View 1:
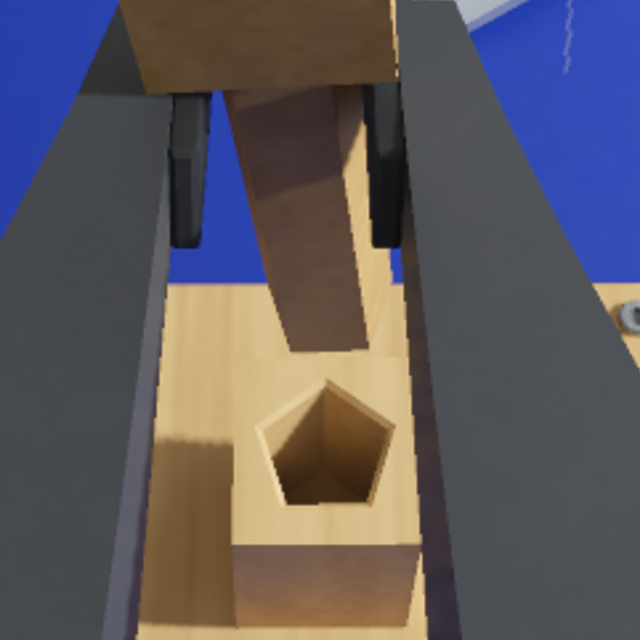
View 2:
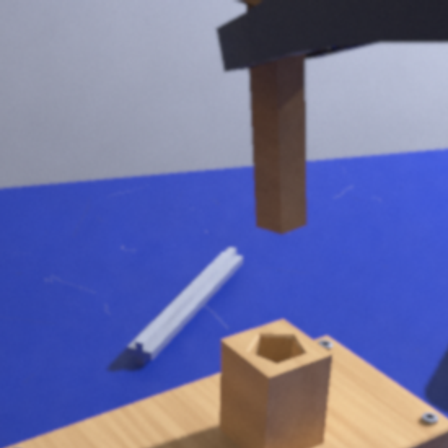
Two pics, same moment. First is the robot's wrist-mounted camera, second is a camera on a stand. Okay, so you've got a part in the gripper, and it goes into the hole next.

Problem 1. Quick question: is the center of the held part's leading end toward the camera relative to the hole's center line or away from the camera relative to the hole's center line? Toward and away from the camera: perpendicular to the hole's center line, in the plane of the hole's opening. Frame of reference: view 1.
away

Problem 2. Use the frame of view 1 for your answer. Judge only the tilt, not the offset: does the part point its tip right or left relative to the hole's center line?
right

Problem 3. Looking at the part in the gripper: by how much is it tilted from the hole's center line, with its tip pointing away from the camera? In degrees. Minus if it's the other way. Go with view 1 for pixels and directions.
+1

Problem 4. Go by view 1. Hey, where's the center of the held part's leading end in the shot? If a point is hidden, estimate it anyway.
(329, 301)

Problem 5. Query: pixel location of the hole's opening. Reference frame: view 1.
(325, 447)

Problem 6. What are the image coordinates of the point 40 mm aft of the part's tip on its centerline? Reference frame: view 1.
(286, 60)

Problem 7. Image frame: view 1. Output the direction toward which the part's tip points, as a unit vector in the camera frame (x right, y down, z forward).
[0.08, 0.64, 0.76]

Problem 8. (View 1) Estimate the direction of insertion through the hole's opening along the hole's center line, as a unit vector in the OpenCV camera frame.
[-0.03, 0.65, 0.76]

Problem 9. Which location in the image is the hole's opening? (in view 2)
(276, 346)

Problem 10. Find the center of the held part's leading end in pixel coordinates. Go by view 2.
(281, 222)

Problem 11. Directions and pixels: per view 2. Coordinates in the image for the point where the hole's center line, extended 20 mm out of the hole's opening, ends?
(281, 273)

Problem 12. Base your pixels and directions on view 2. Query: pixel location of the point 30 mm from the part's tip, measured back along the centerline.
(277, 90)

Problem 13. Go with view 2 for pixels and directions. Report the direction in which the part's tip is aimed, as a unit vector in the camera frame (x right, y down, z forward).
[0.04, 0.79, 0.61]

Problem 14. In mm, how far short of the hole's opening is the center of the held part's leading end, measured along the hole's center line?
32.8 mm

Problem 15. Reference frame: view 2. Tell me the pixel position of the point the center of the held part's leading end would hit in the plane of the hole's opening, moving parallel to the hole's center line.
(273, 346)

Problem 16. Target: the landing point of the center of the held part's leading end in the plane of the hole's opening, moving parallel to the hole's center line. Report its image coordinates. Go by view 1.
(322, 441)

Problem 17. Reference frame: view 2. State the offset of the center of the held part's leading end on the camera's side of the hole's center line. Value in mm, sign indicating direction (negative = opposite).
-0.3
